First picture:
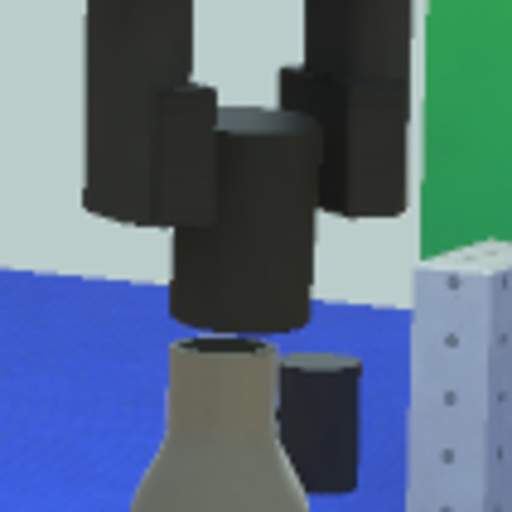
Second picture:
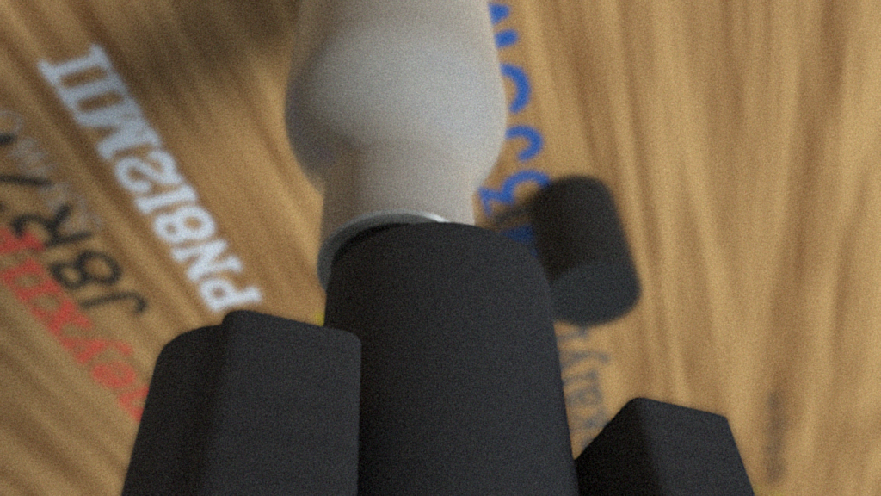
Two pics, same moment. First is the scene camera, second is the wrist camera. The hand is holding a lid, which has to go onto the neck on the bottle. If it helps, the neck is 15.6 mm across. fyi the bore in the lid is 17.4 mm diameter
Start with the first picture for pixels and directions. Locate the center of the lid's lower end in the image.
(239, 318)
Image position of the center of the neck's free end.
(223, 345)
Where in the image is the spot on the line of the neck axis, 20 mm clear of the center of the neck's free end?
(226, 206)
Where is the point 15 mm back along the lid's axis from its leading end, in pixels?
(245, 215)
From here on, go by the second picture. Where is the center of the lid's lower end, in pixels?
(437, 297)
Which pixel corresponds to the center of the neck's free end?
(398, 273)
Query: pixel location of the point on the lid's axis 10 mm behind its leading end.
(439, 390)
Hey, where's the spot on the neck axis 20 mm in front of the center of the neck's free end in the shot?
(401, 457)
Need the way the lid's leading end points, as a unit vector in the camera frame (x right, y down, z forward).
[-0.02, -0.74, 0.68]
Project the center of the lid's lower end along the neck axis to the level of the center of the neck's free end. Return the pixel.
(436, 270)
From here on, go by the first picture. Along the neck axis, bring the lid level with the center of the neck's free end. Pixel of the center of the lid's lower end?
(238, 342)
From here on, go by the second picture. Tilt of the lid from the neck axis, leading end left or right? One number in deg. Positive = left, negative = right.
-1.6
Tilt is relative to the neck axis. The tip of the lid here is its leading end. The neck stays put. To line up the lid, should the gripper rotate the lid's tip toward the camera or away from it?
Rotate the tip 4.0° away from the camera.
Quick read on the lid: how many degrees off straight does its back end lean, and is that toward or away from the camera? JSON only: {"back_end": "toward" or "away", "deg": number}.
{"back_end": "away", "deg": 4.0}
